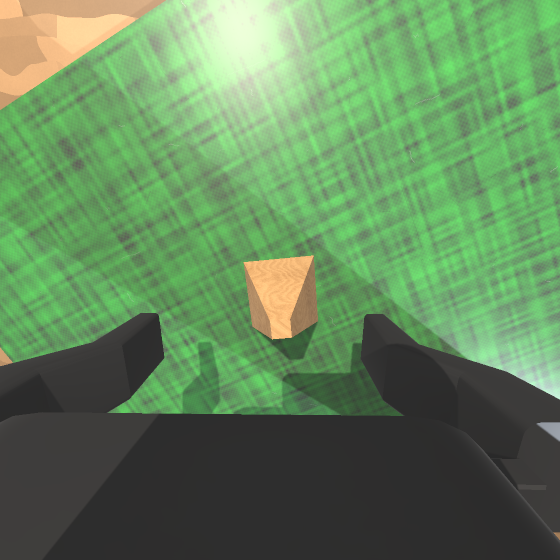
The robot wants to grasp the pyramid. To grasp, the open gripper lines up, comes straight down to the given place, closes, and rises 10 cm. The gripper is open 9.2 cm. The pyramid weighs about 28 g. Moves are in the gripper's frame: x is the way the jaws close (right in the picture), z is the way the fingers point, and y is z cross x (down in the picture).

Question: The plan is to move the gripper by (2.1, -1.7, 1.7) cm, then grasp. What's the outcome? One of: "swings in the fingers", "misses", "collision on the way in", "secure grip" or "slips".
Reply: secure grip

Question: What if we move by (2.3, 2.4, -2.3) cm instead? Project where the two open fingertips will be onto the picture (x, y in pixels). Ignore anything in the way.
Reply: (200, 420) and (434, 422)

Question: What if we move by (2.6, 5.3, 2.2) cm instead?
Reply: (232, 401) and (388, 402)
